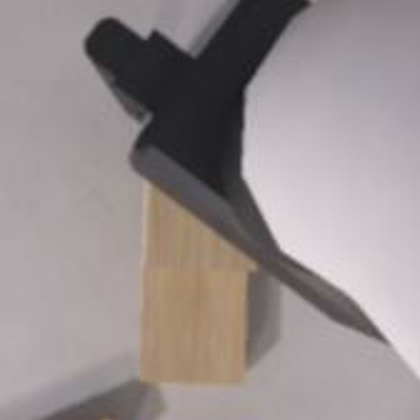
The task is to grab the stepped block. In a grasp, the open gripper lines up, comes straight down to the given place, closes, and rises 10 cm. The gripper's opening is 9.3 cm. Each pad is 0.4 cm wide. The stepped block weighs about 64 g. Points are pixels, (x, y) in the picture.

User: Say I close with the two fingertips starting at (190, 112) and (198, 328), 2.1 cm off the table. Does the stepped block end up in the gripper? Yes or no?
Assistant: Yes
